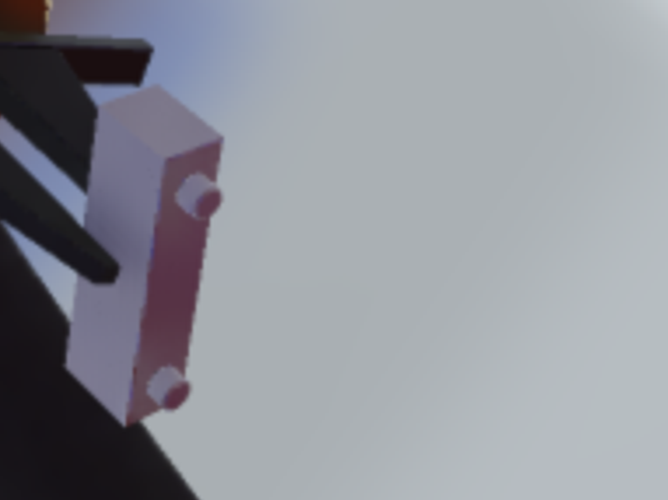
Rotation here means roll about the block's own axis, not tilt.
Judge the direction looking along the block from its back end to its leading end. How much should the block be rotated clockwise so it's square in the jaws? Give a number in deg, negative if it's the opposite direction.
-17
